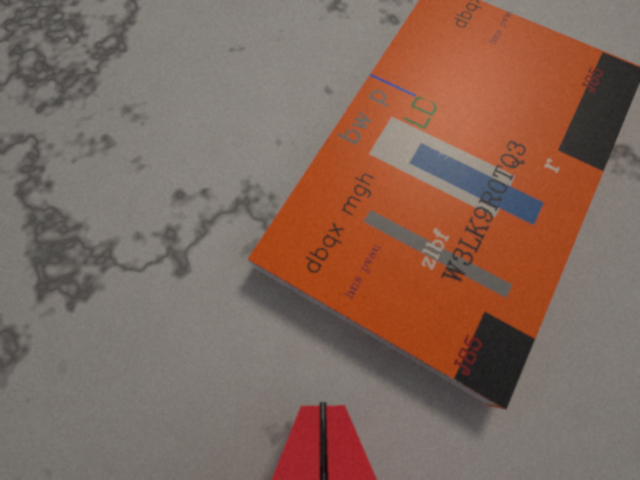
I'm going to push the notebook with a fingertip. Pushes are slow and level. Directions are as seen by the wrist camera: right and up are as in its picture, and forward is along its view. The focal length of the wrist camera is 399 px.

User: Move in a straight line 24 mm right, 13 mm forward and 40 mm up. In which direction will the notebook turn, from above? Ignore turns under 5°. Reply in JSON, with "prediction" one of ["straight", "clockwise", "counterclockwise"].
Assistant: {"prediction": "straight"}

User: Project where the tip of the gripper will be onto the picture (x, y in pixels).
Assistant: (399, 272)

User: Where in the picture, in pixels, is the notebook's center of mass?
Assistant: (457, 164)

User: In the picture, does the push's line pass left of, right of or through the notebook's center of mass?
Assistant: Through it

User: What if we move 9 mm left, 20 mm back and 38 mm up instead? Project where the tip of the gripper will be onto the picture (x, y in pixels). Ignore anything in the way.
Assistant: (284, 294)
